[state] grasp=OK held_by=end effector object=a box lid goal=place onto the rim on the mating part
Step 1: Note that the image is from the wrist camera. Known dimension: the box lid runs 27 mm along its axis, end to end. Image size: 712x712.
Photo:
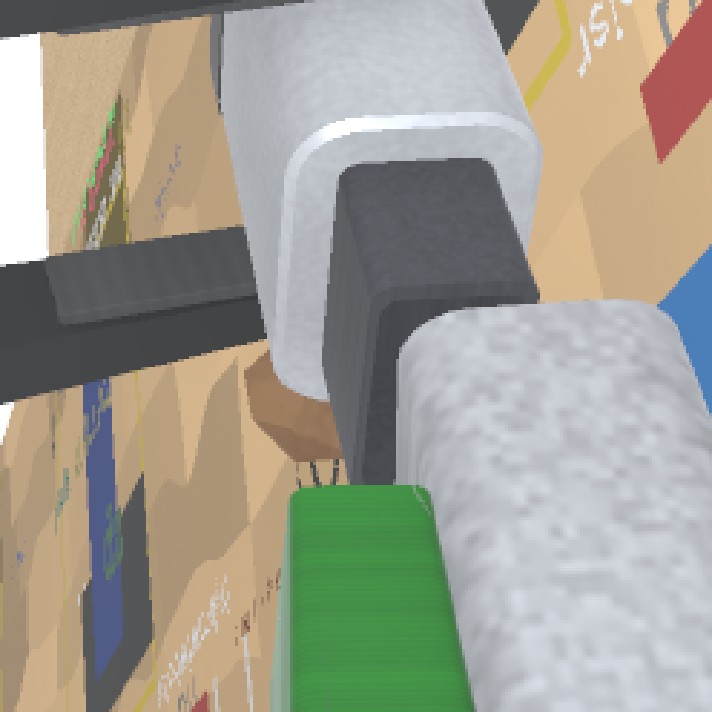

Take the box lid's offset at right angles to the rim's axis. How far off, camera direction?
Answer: 7 mm too close to the camera.
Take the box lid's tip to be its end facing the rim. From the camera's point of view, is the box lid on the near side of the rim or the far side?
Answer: The near side.
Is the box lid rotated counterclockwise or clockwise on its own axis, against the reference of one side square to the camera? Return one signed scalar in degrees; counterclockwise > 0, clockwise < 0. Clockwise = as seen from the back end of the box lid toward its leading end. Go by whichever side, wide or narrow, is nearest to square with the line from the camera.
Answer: -13
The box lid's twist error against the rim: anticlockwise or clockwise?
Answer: The twist error is anticlockwise.
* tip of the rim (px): (441, 396)
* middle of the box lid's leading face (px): (528, 453)
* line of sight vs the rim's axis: 51°
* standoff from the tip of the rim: 11 mm
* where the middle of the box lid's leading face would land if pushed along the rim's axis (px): (478, 301)
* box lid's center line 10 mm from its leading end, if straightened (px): (581, 614)
